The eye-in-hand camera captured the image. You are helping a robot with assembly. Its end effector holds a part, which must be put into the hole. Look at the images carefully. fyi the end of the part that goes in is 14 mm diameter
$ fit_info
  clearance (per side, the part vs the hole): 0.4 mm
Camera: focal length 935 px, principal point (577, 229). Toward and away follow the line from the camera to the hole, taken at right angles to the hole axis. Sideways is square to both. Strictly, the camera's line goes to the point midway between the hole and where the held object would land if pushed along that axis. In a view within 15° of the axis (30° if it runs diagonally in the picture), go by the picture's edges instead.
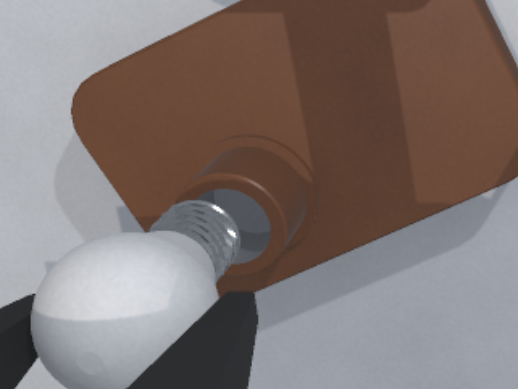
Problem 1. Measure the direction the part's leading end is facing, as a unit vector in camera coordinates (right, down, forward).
[-0.01, -0.40, 0.92]

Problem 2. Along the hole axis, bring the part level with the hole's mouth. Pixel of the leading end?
(215, 218)

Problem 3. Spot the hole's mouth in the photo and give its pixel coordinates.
(229, 226)

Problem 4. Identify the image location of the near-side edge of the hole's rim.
(253, 198)

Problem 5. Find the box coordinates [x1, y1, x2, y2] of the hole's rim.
[187, 188, 270, 263]

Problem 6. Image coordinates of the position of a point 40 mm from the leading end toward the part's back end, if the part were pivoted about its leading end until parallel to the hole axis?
(96, 355)

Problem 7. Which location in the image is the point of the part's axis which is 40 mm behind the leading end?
(96, 355)

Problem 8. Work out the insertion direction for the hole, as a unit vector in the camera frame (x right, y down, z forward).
[-0.01, -0.40, 0.92]

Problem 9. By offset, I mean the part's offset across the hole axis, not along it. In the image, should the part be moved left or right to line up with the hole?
Right

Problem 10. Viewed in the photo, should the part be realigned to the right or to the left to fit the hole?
Right

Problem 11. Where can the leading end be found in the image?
(201, 234)
